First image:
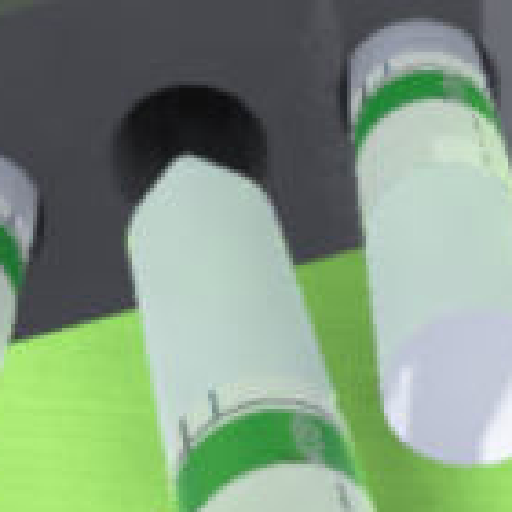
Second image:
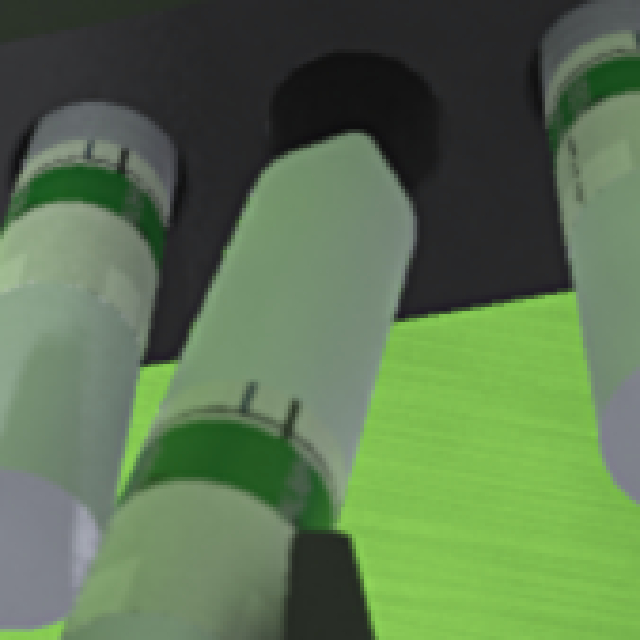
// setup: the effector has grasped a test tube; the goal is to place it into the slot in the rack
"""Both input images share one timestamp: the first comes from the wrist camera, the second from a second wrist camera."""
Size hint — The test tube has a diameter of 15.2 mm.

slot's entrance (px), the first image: (190, 157)
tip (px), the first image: (187, 172)
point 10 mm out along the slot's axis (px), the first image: (187, 202)
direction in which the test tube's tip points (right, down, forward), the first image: [-0.24, -0.38, 0.89]
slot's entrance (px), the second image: (354, 133)
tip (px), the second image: (356, 150)
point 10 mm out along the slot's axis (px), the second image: (353, 185)
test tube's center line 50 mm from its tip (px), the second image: (243, 472)
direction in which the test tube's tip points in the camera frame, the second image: [0.23, -0.37, 0.90]
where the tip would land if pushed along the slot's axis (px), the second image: (357, 133)
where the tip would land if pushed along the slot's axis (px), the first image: (188, 157)
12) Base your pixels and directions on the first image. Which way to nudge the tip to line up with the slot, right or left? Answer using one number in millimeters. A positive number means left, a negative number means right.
-0.3
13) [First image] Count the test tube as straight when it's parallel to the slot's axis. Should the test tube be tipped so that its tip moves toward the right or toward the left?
Its tip should move toward the right.
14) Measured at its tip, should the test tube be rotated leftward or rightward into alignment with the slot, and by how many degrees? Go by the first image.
Rightward, 9°
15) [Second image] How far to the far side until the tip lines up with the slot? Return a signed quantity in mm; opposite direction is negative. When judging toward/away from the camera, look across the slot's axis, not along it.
0.0
